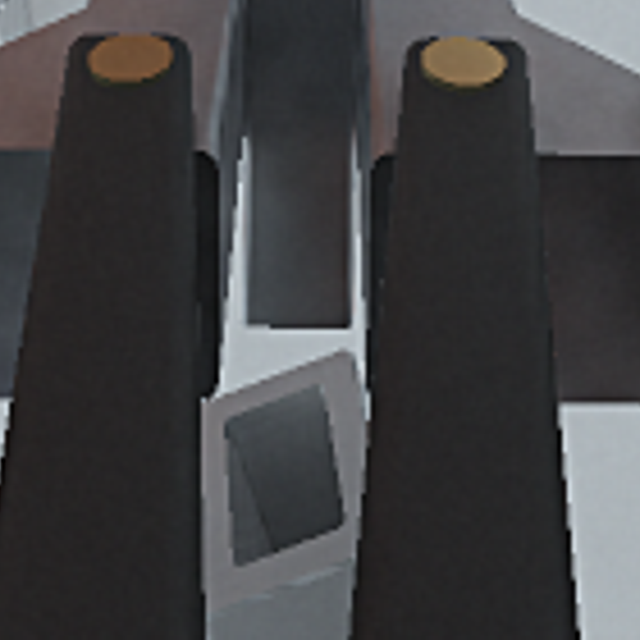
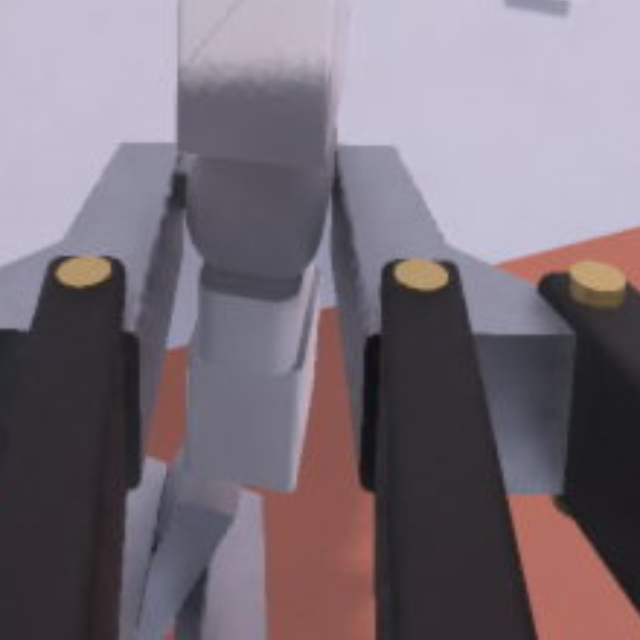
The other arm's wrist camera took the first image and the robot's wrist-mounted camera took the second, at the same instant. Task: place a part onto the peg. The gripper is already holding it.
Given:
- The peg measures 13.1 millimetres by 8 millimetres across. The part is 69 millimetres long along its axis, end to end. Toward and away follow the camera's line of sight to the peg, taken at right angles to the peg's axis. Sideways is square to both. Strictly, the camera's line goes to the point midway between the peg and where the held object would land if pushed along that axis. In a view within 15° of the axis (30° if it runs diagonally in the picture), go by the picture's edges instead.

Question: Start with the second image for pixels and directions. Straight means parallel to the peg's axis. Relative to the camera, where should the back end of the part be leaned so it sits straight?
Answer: Toward the camera
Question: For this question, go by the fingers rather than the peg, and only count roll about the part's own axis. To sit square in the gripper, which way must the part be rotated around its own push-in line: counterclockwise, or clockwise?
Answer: It must be rotated counterclockwise, by 10 degrees.
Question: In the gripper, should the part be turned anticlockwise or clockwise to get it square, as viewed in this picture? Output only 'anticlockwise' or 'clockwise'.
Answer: anticlockwise
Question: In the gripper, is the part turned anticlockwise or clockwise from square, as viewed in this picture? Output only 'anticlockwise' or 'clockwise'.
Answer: clockwise
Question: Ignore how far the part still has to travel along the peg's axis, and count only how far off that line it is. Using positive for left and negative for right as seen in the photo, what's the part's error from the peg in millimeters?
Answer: -1.7 mm
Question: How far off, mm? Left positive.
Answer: -1.7 mm
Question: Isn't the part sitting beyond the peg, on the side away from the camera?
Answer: No
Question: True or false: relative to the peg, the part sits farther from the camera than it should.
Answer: False
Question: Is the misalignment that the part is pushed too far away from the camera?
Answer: No
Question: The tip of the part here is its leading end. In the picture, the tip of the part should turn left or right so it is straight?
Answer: left
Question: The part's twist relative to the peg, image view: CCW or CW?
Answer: CW
